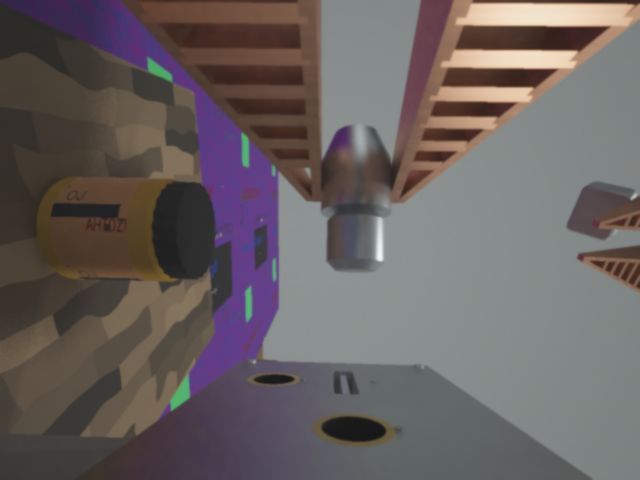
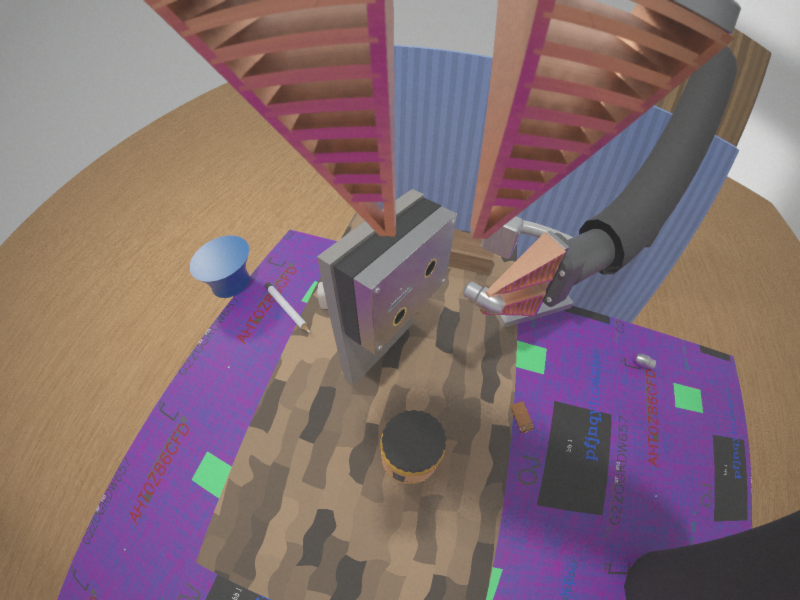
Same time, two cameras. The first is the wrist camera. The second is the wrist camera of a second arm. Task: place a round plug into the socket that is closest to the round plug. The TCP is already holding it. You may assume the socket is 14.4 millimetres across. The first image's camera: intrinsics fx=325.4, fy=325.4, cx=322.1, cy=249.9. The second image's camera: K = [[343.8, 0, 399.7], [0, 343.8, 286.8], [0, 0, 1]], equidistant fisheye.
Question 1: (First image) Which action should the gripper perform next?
It's lined up and straight, so slide it straight in.
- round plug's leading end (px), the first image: [355, 270]
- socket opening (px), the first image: [353, 428]
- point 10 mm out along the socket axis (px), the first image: [353, 380]
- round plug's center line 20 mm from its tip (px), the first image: [356, 189]
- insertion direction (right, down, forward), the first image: [-0.03, 0.99, -0.15]
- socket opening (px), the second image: [430, 268]
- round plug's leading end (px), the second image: [466, 287]
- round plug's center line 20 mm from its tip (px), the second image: [487, 299]
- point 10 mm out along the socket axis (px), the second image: [440, 273]
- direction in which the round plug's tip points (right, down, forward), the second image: [-0.79, -0.47, 0.39]
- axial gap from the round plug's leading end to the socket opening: 35 mm
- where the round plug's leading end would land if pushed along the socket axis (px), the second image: [430, 268]
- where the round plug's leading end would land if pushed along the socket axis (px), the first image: [353, 428]
